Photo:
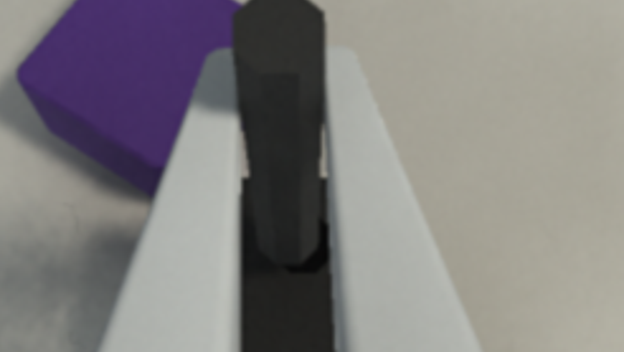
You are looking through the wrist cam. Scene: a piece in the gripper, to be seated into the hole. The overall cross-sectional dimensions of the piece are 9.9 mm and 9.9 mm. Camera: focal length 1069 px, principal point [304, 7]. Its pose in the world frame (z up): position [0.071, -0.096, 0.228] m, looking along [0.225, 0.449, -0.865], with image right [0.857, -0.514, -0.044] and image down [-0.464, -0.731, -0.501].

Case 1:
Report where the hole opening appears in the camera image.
[303, 243]
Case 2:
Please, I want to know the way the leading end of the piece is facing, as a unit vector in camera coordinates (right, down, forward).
[0.00, 0.47, 0.88]
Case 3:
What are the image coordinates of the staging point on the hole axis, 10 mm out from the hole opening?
[300, 225]
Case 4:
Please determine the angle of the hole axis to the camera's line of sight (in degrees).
18°
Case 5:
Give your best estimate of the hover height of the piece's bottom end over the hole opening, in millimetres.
10.0 mm
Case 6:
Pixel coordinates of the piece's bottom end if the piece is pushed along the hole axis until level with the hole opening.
[291, 253]
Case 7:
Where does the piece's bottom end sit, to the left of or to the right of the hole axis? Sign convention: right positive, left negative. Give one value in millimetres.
-2.4
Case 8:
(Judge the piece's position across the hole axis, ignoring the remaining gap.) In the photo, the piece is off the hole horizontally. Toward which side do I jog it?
The right side
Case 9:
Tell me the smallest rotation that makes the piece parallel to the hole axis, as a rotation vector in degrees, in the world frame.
[-3, -1, 0]
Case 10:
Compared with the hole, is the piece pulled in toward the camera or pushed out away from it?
Pulled in
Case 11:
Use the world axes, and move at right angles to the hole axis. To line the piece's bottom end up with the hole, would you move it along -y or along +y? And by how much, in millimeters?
+y, 0.4 mm
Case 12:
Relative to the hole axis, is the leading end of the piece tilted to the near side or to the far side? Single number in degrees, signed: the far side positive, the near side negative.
+2
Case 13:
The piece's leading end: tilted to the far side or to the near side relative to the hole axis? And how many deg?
far side, 2°
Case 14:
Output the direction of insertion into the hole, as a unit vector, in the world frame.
[0.00, 0.00, -1.00]
